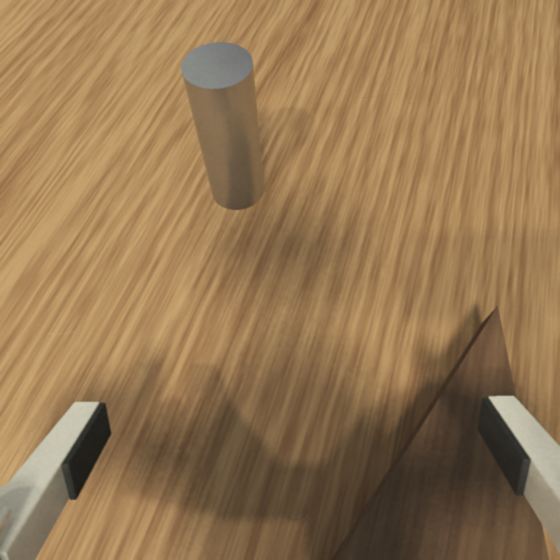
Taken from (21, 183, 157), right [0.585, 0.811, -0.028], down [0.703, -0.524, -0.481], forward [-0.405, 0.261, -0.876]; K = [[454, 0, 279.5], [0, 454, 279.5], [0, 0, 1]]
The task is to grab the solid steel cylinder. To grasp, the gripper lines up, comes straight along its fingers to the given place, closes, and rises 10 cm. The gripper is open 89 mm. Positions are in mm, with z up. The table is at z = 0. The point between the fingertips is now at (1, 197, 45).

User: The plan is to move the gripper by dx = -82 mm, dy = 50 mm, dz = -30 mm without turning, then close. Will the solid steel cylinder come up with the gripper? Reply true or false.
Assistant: false

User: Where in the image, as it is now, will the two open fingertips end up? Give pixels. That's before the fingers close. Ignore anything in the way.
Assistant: (160, 190) and (382, 185)

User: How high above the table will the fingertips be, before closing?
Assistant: 15 mm

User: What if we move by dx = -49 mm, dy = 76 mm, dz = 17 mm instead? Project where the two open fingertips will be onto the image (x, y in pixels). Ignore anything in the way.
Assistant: (249, 115) and (553, 106)
